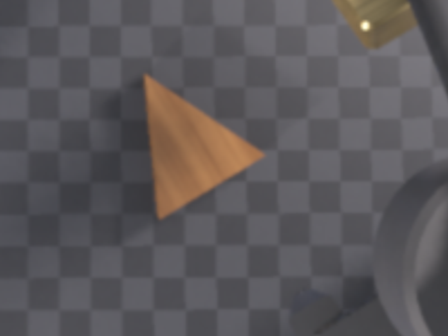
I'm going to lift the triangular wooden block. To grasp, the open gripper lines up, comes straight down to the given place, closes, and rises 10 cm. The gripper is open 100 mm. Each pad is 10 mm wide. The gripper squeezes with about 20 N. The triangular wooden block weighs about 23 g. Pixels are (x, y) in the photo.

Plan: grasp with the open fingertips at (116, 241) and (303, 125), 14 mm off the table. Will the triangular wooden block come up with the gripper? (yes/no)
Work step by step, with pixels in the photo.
Way in: clear.
The fingers overlap it by 10 mm from their tips.
Width at the pads: 54 mm
Once gripped, the pads press on it head-on.
Weight: about 23 g
Center of mass: (188, 148), 18 mm horizontally from the middle of where it's gripped
The pads can hold that.
Answer: yes
